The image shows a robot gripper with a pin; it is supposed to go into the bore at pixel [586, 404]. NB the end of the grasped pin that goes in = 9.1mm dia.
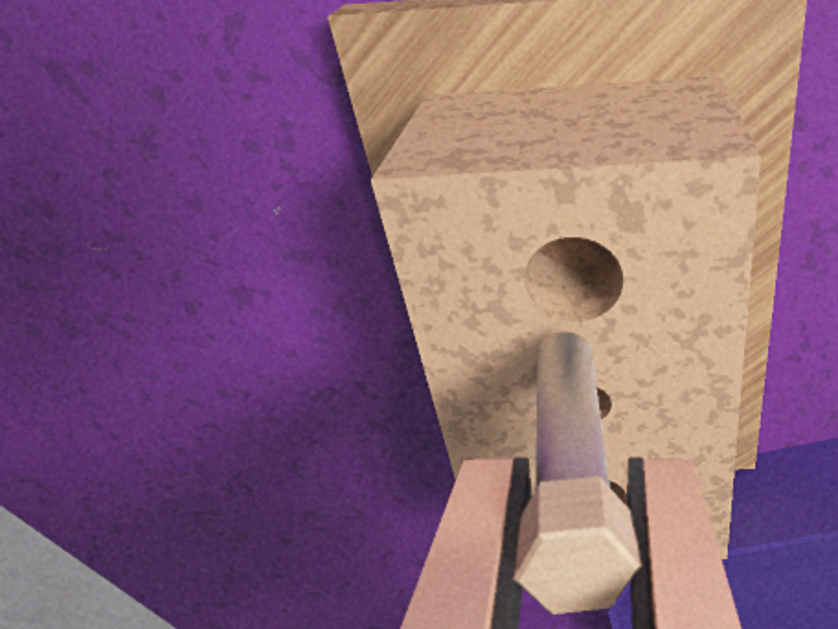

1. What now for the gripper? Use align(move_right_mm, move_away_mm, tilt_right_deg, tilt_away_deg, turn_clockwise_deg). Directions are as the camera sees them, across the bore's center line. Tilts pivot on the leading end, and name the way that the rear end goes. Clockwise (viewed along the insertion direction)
align(4.1, 13.8, -4, 10, 0)
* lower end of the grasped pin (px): [564, 356]
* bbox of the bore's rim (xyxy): [560, 385, 611, 423]
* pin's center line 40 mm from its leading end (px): [574, 522]
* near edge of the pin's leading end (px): [565, 331]
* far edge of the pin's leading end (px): [564, 379]
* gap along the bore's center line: 3.4 mm
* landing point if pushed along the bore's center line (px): [565, 343]
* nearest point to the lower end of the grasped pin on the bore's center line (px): [586, 417]
